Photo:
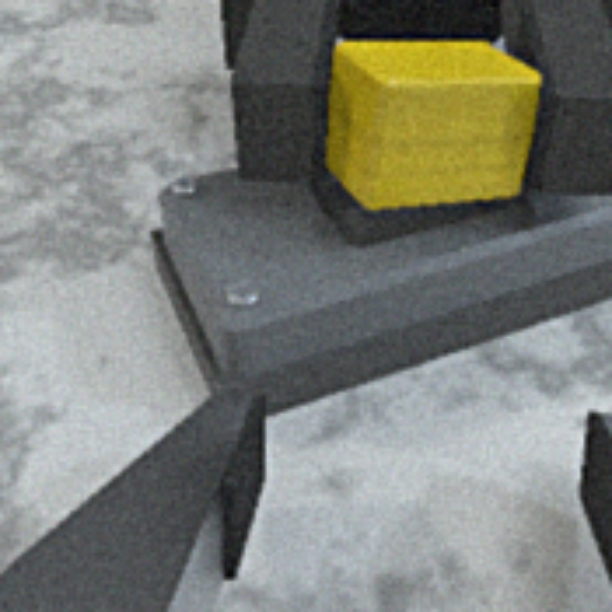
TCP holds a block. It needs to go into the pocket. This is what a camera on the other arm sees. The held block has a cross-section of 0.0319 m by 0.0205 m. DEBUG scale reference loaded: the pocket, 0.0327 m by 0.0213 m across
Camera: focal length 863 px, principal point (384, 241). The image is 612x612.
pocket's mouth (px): (407, 192)
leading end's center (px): (419, 179)
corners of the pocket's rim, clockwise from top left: (310, 182), (452, 148), (506, 203), (355, 245)
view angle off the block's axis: 66°
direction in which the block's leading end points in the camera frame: [-0.15, 0.87, 0.47]
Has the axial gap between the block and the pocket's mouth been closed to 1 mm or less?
no
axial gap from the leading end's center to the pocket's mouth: 9.6 mm
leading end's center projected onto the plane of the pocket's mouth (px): (416, 221)
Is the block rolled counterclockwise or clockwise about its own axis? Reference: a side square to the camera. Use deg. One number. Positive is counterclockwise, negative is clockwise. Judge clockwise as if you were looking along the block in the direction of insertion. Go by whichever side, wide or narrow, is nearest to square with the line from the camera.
33
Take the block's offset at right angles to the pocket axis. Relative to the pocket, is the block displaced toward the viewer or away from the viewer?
Toward the viewer
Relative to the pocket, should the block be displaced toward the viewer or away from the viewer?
Away from the viewer
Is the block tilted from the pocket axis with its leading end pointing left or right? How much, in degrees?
5° left
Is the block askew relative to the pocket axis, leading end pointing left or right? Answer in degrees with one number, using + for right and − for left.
-5
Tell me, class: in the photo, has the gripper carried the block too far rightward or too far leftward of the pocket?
It has carried it too far rightward.
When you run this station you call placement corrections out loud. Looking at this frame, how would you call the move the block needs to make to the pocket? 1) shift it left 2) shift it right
1
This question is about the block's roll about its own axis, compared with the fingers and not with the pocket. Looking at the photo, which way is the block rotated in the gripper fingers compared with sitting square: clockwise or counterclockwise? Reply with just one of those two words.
counterclockwise
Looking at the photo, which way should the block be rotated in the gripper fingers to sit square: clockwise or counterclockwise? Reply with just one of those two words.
clockwise
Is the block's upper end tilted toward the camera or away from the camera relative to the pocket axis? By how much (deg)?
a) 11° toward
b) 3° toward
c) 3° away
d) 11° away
d
